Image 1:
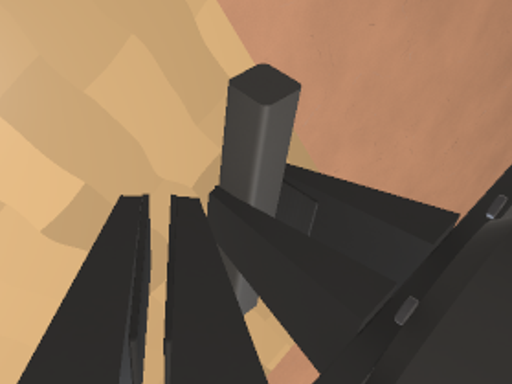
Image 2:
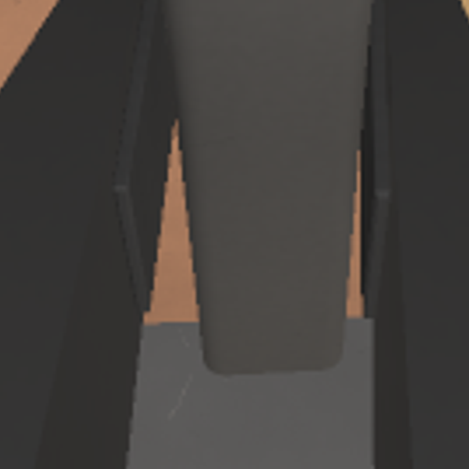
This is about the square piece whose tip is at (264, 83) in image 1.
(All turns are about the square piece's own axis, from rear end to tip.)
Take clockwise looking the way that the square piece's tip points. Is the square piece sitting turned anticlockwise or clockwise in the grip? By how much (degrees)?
5° anticlockwise
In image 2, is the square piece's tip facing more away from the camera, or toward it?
away
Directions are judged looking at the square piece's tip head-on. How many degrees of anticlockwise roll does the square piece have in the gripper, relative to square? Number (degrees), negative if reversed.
-5
